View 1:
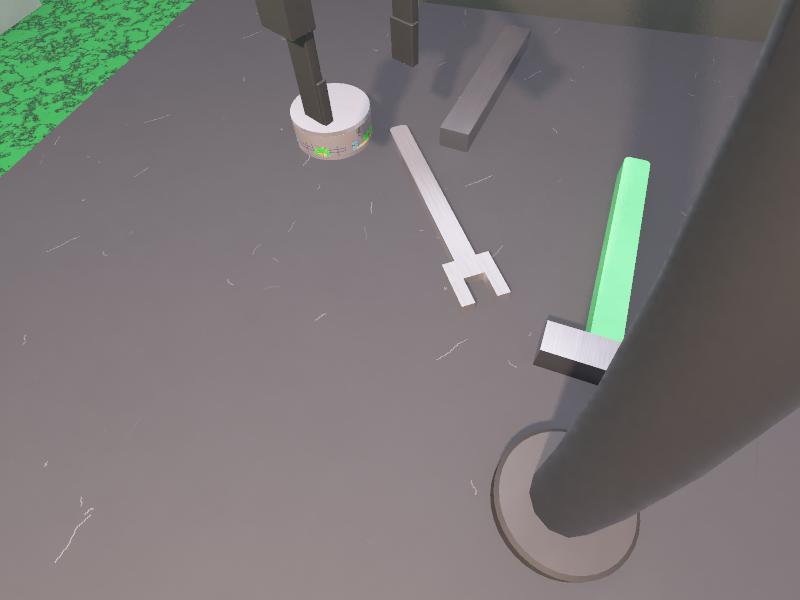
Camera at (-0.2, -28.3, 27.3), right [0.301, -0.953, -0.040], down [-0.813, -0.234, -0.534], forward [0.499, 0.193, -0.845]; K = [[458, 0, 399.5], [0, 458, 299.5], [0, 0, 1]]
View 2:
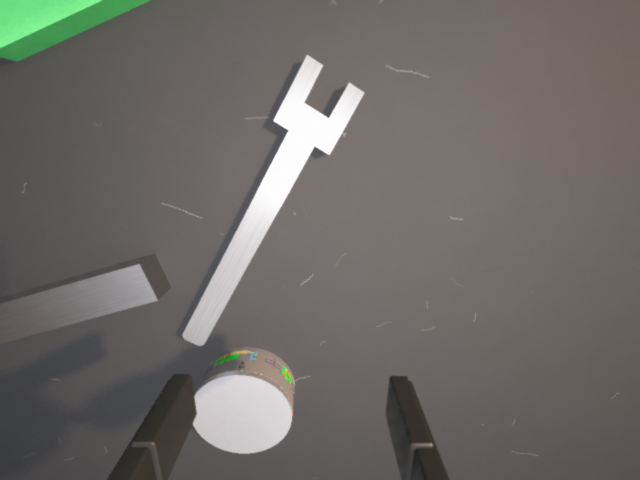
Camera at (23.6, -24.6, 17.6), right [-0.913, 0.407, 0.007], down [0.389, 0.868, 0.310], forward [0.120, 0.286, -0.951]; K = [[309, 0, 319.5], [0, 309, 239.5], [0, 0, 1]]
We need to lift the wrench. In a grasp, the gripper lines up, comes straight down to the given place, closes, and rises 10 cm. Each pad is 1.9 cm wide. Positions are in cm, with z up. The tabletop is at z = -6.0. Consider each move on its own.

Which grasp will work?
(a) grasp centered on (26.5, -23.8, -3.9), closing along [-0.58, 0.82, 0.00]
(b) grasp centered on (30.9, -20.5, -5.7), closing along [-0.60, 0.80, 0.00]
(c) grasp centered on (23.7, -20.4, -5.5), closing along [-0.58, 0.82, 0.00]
(b)
